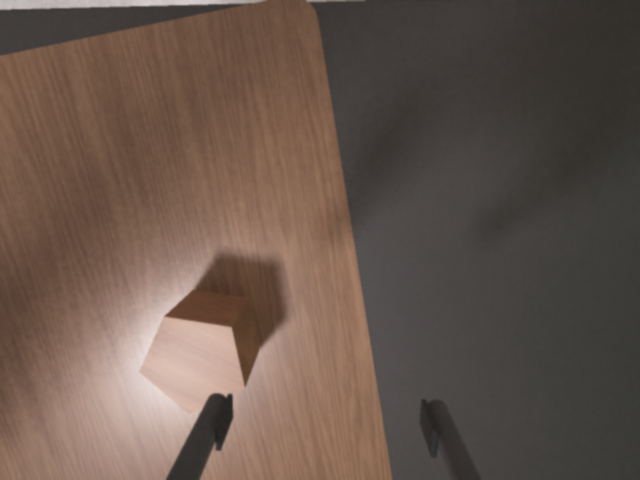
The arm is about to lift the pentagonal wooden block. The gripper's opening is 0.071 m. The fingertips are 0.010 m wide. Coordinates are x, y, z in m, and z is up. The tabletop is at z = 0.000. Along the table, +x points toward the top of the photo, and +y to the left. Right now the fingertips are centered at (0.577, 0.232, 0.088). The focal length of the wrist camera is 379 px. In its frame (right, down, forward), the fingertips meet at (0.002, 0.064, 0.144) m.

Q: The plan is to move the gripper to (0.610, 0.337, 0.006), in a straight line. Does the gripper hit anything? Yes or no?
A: No
